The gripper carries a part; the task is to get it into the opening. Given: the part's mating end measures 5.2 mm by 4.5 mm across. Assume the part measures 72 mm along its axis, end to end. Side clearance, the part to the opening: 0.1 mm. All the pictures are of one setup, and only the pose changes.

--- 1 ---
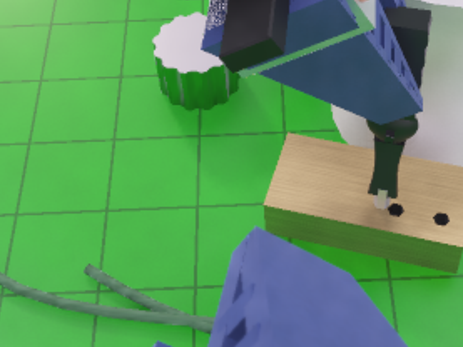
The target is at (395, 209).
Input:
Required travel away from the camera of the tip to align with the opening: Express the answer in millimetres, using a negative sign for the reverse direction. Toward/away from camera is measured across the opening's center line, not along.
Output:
-1.2

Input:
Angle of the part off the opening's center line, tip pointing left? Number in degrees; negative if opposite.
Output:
+0.7

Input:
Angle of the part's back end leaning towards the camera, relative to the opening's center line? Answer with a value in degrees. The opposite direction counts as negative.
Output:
-8.4

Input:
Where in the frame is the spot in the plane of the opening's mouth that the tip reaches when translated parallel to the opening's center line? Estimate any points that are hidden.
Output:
(381, 204)

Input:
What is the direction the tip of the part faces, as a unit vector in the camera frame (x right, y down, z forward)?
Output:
[-0.01, 0.74, 0.68]

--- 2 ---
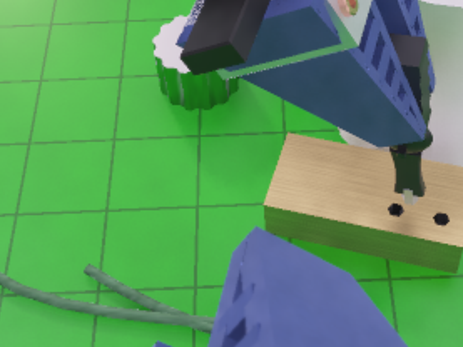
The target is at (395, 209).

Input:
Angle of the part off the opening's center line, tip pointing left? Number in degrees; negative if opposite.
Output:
-6.9

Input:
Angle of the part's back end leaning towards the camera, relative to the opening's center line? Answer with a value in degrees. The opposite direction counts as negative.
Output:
+5.6

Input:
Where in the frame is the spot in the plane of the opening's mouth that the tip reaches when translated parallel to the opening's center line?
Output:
(408, 211)

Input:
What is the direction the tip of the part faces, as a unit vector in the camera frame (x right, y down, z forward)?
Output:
[0.17, 0.57, 0.80]

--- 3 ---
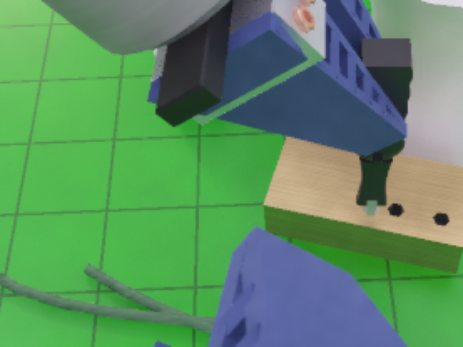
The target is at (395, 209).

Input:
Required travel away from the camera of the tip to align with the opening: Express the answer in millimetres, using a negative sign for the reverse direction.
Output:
+4.8

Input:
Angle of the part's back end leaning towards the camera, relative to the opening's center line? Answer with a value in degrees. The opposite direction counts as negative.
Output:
+1.7

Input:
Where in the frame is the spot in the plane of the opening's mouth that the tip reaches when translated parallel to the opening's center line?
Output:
(369, 219)

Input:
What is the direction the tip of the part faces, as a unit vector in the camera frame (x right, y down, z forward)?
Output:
[0.04, 0.61, 0.79]

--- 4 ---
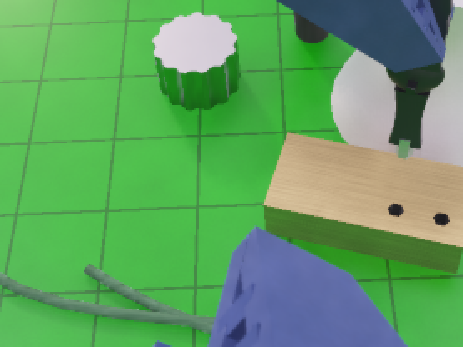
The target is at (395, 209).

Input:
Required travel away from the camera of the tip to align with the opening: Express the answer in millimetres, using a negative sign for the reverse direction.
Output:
0.0

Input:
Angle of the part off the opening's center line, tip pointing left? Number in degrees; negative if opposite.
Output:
0.0

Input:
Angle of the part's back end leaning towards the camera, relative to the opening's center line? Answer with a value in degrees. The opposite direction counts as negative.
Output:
0.0

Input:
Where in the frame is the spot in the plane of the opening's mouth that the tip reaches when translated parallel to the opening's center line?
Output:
(395, 209)

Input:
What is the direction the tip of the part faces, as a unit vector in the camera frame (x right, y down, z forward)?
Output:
[0.03, 0.63, 0.77]

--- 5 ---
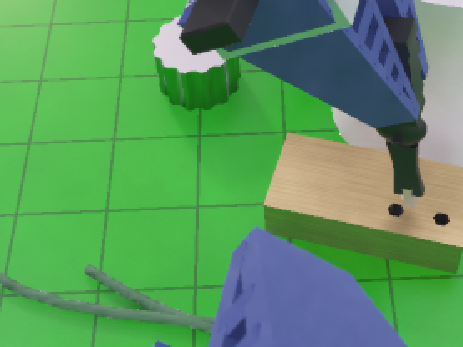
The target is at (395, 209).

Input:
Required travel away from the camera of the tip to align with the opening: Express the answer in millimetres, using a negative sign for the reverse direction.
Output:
-1.1

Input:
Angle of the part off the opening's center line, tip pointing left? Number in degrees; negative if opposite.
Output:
-10.0

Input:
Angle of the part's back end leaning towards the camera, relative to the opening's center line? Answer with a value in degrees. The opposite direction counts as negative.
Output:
-1.4

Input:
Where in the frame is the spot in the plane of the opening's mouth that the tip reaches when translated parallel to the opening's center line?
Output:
(409, 209)

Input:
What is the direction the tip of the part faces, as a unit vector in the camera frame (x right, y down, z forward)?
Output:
[0.20, 0.67, 0.72]

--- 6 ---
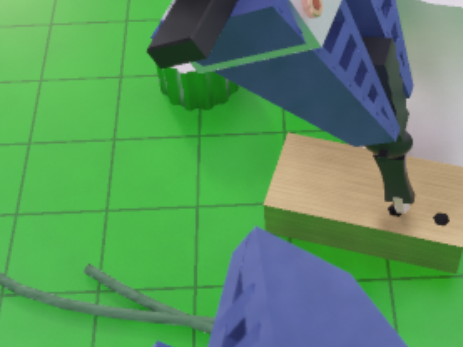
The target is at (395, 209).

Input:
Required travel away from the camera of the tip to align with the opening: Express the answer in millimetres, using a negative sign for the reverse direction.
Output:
+0.2

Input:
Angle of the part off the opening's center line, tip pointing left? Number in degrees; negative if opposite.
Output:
-11.9

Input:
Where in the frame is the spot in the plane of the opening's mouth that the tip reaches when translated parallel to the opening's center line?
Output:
(401, 211)

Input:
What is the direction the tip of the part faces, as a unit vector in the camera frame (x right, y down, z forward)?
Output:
[0.24, 0.62, 0.75]

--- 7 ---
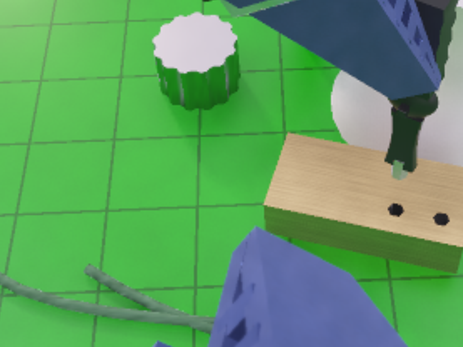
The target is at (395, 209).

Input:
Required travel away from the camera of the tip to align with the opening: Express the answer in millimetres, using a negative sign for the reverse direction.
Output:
+1.6

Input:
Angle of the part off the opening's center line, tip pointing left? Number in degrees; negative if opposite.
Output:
+0.8

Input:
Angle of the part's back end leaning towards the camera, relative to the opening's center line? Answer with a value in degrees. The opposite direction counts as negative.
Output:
-0.5

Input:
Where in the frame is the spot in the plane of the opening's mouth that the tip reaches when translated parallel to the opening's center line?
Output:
(393, 213)

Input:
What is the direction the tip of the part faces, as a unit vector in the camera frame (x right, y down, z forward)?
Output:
[0.02, 0.64, 0.77]

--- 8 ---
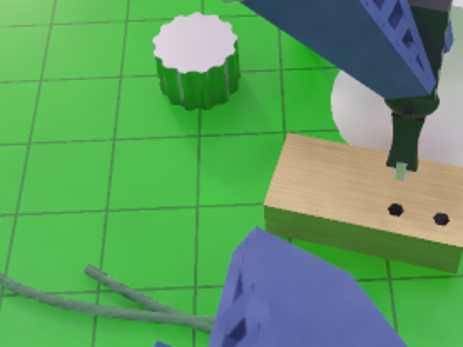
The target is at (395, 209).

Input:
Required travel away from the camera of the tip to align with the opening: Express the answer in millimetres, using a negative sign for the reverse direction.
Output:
0.0

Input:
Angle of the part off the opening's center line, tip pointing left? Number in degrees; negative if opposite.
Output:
-0.1

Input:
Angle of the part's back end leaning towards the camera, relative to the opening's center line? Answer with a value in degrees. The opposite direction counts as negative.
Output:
-0.1

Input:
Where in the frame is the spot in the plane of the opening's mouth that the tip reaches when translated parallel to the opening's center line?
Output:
(395, 209)

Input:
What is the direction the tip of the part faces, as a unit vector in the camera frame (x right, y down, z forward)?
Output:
[0.04, 0.64, 0.77]
